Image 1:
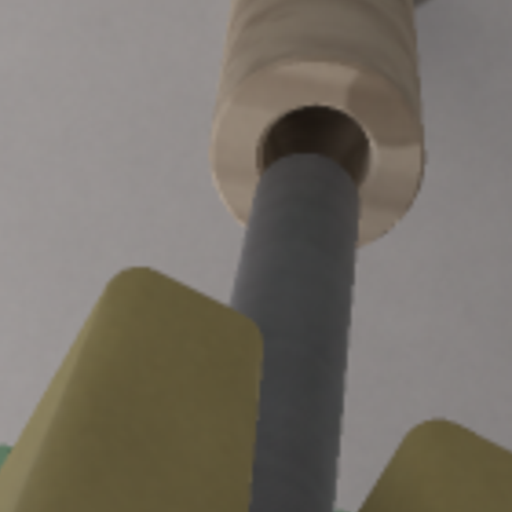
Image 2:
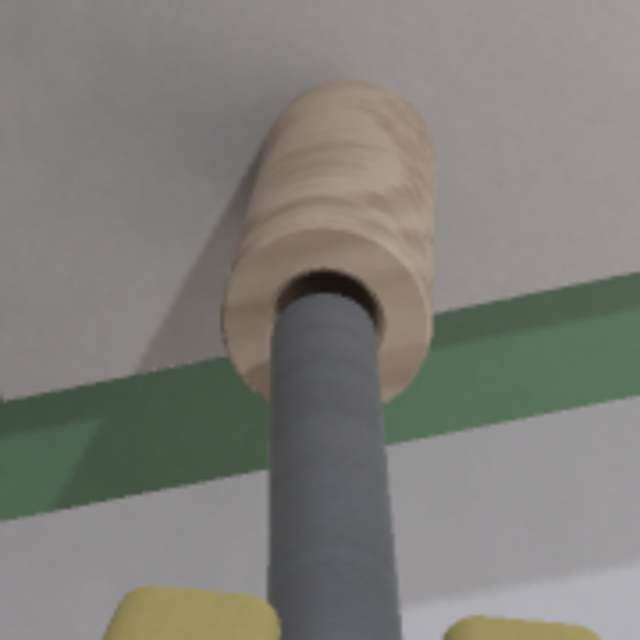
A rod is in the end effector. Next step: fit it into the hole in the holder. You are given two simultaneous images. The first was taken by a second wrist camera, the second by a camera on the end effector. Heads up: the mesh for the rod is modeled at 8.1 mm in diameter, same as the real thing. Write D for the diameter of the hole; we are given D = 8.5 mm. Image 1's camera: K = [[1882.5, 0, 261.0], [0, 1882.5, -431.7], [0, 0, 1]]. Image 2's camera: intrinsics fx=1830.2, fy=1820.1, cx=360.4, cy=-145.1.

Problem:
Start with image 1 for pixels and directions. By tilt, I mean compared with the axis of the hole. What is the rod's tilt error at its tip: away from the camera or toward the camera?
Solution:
The tip is off by 7° away from the camera.

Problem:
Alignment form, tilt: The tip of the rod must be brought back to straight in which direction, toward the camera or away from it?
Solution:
The tip must be brought back 7° toward the camera.

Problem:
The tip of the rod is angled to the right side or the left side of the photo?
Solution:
It is angled to the right side.

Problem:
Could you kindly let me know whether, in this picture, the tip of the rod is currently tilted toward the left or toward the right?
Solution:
The tip is tilted toward the right.

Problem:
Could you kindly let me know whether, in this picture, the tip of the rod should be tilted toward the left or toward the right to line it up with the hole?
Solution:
The tip should be tilted toward the left.

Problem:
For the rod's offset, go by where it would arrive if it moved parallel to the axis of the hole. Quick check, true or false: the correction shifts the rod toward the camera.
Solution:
True
